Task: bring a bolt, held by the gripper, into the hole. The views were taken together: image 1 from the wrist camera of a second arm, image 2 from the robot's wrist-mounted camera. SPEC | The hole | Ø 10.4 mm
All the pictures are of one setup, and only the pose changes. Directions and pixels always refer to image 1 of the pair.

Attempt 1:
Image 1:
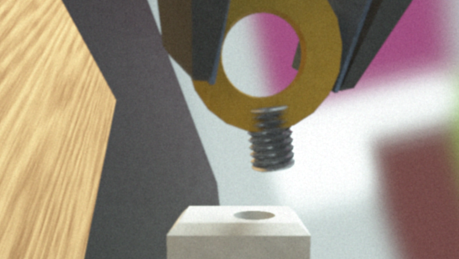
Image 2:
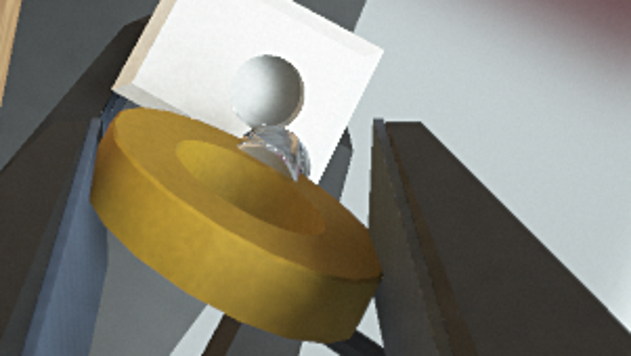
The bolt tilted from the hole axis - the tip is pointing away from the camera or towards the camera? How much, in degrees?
away, 10 degrees
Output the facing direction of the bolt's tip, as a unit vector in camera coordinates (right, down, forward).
[0.12, 0.95, 0.30]
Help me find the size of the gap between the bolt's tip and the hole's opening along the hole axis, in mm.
12.5 mm

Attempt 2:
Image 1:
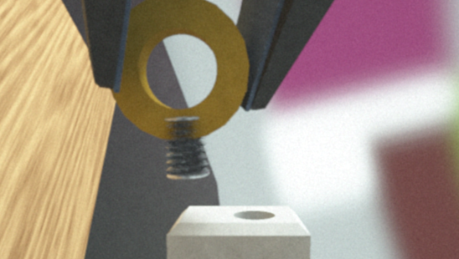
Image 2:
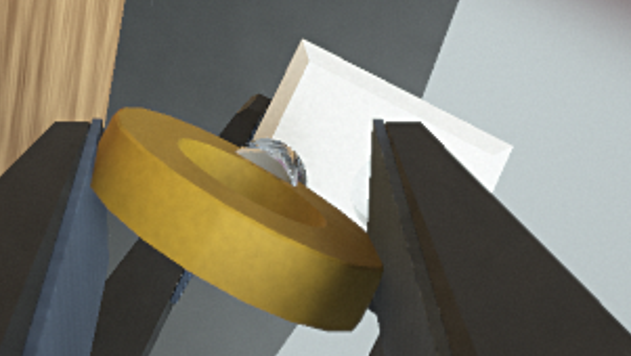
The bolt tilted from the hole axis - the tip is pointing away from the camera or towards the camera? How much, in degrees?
away, 1 degree
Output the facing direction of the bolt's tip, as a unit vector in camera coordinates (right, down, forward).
[0.06, 0.98, 0.17]
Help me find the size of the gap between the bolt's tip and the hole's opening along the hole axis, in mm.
10.1 mm

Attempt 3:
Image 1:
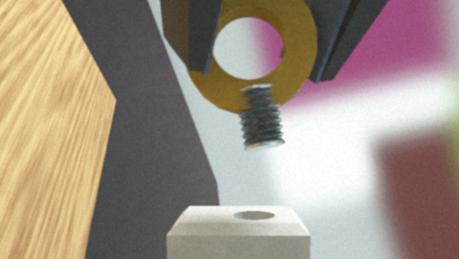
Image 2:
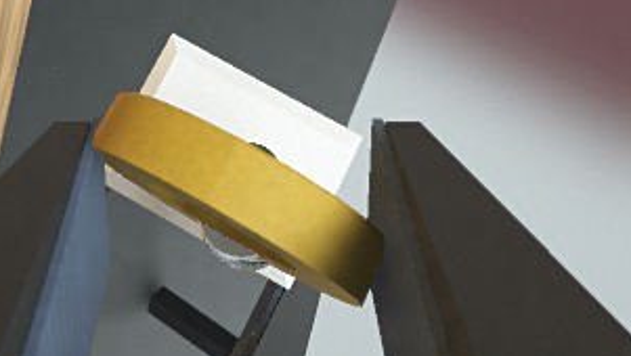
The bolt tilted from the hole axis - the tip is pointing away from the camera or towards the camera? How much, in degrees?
towards, 8 degrees
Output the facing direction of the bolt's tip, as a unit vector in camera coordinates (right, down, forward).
[0.16, 0.99, -0.02]
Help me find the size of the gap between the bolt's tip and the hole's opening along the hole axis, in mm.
16.6 mm

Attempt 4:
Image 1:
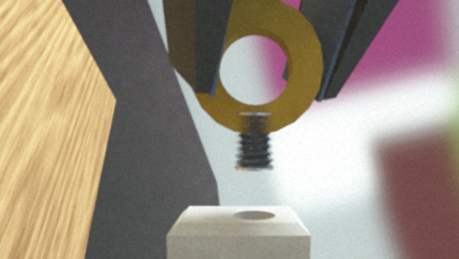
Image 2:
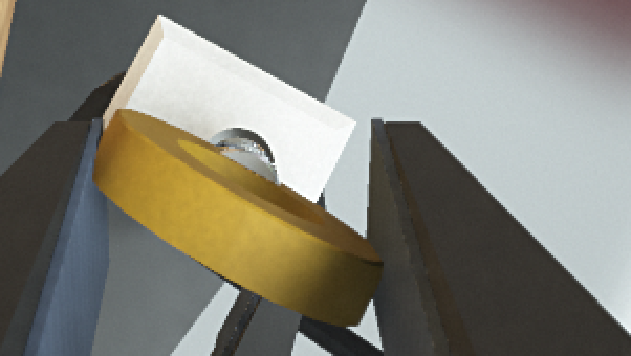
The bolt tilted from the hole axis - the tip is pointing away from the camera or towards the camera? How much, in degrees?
0 degrees
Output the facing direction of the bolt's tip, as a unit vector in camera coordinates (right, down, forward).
[0.00, 0.99, 0.14]
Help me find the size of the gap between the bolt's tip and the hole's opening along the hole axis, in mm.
11.2 mm
